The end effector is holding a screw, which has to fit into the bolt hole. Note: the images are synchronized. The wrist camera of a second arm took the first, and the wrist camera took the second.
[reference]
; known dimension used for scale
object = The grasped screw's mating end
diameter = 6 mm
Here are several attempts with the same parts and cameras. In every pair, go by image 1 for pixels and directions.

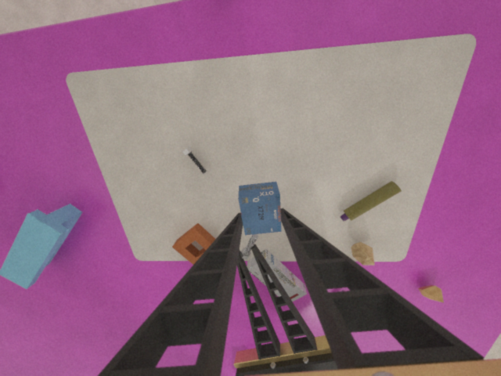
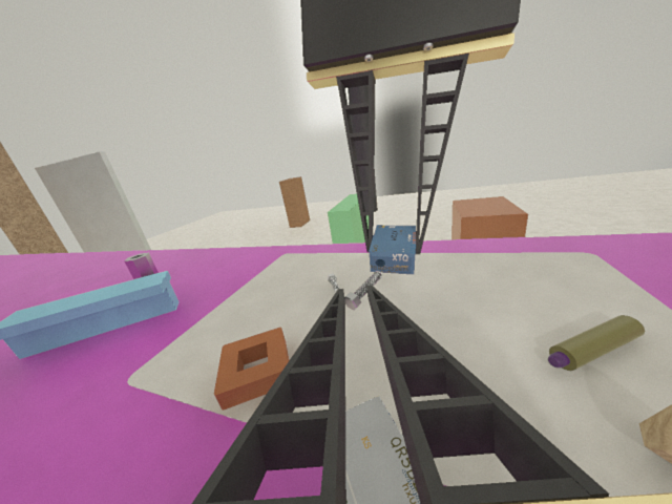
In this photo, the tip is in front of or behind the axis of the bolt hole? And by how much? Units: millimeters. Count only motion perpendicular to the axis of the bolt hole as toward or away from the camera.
1.9 mm behind
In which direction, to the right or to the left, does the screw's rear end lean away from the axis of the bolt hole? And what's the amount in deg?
26 degrees left
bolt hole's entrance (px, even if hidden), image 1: [254, 229]
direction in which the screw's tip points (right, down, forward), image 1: [0.34, -0.77, -0.54]
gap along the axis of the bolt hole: 9.9 mm

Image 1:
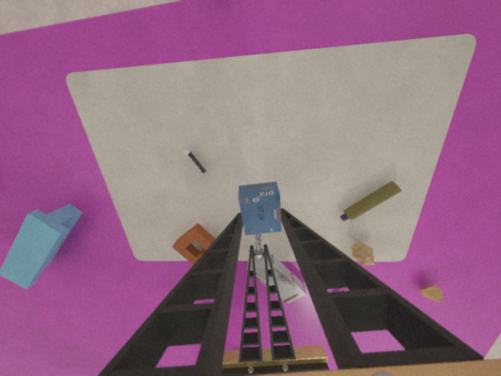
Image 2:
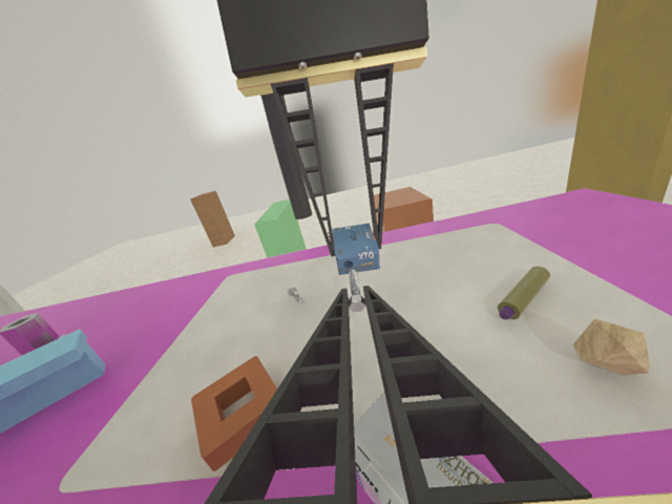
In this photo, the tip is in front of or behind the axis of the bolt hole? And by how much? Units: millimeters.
2.2 mm behind
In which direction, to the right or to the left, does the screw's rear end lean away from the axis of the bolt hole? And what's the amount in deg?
2 degrees left
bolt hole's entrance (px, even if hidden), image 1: [254, 229]
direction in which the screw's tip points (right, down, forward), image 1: [-0.07, -0.84, -0.54]
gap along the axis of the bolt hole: 6.8 mm

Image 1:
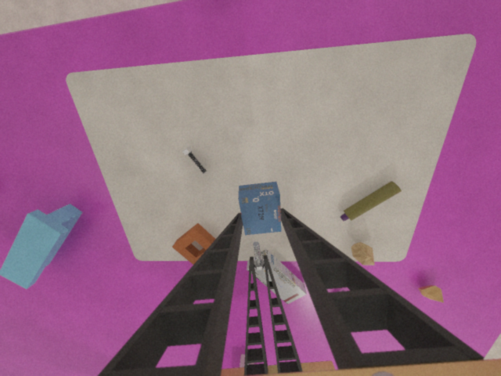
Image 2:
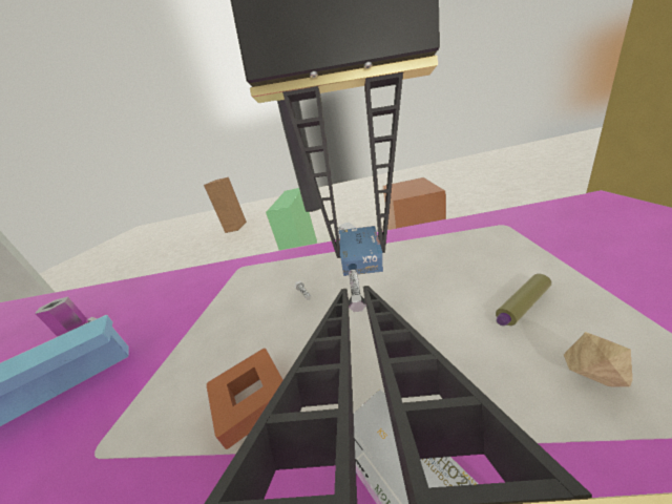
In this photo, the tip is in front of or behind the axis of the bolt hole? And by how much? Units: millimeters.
5.5 mm in front
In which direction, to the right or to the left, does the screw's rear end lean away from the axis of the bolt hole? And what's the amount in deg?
1 degree right
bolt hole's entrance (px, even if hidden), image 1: [254, 229]
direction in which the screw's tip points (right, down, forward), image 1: [-0.13, -0.85, -0.51]
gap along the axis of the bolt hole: 12.2 mm

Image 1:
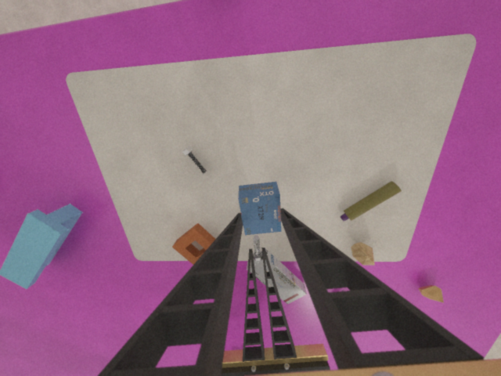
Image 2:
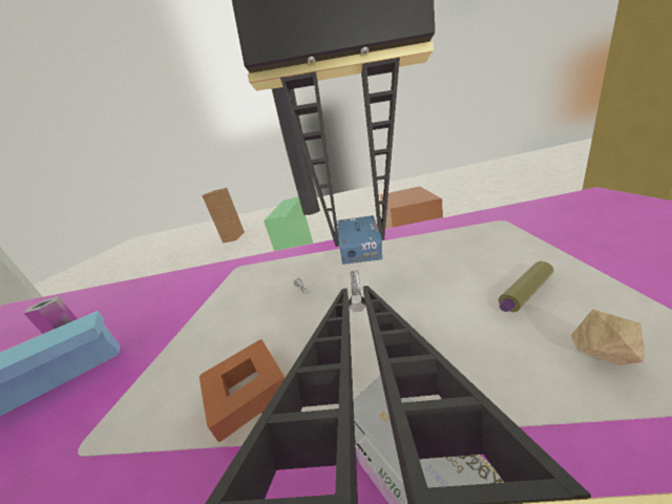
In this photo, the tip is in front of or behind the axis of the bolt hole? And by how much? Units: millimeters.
4.5 mm behind
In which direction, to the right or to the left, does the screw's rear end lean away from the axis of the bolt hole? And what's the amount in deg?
2 degrees left
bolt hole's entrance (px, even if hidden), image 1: [254, 229]
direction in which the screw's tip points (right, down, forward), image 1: [-0.08, -0.82, -0.56]
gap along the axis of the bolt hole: 15.0 mm
